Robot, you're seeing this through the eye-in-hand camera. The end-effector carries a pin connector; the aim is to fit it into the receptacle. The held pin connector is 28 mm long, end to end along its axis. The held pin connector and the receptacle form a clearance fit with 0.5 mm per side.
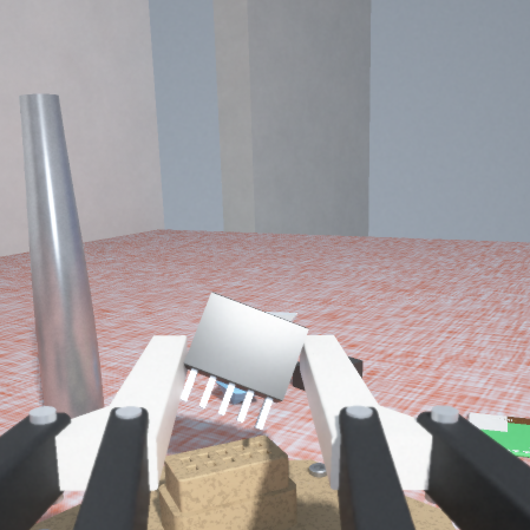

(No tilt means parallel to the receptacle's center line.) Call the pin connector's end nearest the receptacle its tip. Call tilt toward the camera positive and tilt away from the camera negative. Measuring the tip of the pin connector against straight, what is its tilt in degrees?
+25°

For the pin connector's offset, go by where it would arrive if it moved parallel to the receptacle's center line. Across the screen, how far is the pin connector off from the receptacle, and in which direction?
1 mm to the left

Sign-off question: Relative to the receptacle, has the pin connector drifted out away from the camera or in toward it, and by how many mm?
In toward the camera, 4 mm

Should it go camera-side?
No.

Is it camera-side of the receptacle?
Yes.

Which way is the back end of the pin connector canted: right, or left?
It's canted right.

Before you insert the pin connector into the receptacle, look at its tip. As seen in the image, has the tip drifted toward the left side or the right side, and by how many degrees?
The left side, 24 degrees

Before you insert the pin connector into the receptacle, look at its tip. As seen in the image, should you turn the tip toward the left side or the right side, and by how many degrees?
The right side, 24 degrees
